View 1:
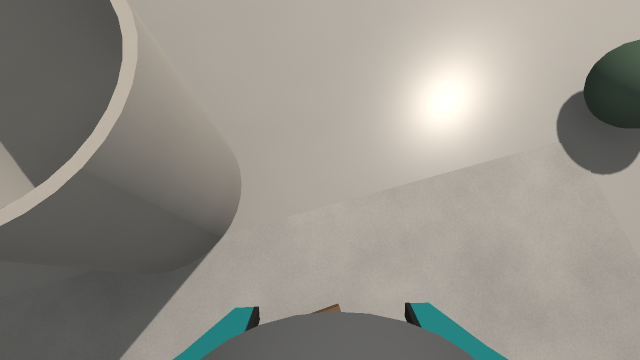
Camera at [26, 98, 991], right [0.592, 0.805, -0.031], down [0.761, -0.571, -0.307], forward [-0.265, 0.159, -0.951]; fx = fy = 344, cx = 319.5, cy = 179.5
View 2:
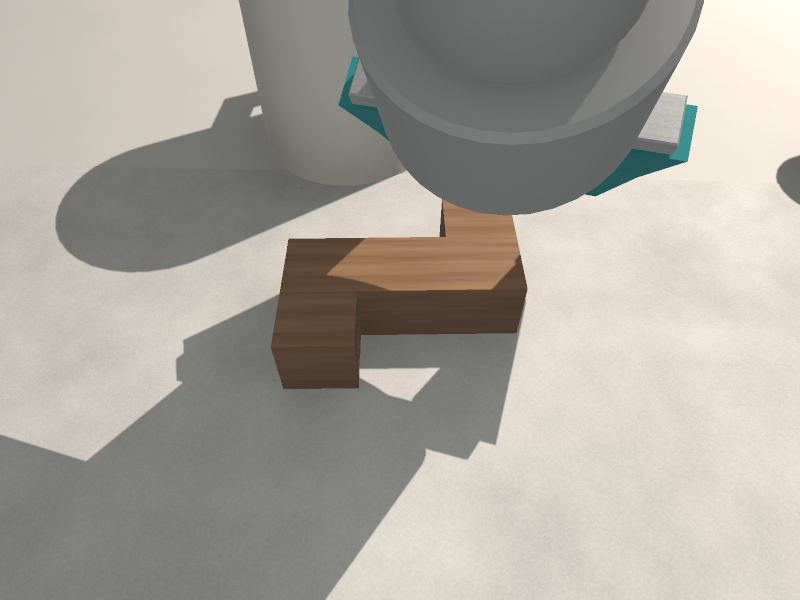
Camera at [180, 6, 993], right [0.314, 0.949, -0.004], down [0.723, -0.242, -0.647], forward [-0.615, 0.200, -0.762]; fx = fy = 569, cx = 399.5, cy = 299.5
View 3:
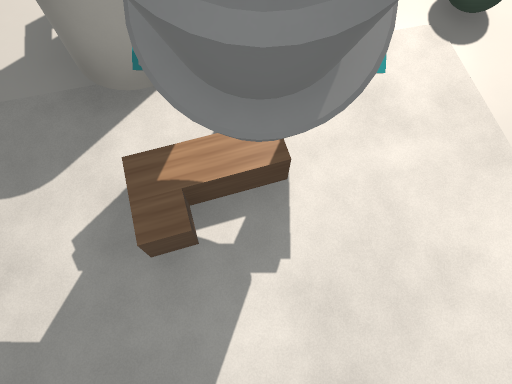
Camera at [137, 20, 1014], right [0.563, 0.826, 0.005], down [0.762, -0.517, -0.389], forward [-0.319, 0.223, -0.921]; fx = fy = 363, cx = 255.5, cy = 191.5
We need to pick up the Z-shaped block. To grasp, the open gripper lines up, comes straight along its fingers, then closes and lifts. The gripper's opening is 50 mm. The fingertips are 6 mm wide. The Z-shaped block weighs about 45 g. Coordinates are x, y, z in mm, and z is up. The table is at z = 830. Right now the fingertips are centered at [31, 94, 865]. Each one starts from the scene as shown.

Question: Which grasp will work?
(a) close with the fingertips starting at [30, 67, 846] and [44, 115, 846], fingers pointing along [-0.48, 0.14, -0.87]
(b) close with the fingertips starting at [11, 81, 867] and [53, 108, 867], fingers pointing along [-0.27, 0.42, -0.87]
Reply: (a)

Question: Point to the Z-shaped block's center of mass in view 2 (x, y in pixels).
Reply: [403, 286]
